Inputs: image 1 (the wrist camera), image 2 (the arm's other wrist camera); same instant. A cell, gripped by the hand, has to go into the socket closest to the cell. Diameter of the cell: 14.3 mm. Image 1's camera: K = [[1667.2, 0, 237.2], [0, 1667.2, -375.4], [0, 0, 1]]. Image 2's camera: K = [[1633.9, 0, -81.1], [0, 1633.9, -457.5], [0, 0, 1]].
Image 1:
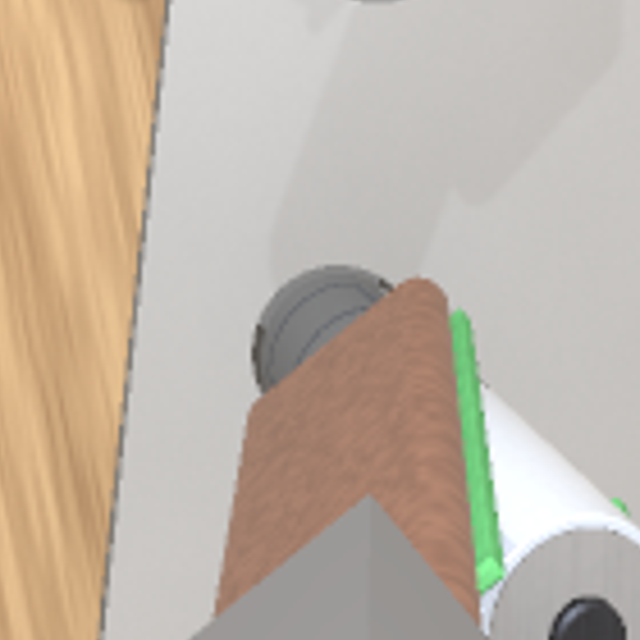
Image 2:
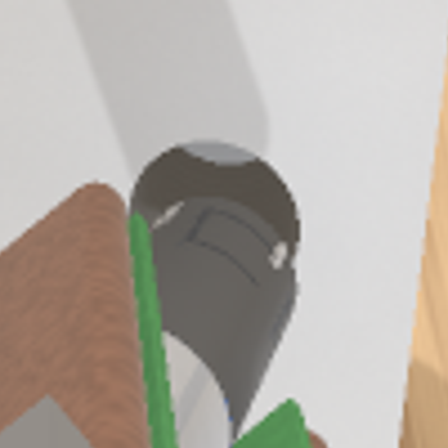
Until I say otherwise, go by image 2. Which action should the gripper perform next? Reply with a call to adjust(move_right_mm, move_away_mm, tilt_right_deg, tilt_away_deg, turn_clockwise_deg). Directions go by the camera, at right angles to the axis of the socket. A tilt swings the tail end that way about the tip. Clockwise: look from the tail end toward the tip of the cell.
adjust(-1.0, -1.8, 12, 2, 0)
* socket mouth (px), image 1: x=337, y=353
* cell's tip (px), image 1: x=333, y=351
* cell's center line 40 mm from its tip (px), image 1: x=516, y=558
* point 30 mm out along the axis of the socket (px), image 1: x=379, y=478
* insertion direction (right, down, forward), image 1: [-0.05, 0.11, 0.99]
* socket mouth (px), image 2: x=213, y=222
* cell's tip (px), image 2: x=220, y=271
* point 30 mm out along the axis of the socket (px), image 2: x=197, y=410
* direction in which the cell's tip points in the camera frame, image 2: [0.42, -0.04, 0.91]
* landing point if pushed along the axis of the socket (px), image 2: x=222, y=242
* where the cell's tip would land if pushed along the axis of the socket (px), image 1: x=327, y=333
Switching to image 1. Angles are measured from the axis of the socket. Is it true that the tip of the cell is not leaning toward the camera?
No
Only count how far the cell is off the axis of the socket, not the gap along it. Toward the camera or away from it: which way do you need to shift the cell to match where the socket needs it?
Away
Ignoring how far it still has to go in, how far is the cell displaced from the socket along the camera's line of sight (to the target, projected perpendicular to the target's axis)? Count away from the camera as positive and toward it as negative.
-2.0 mm
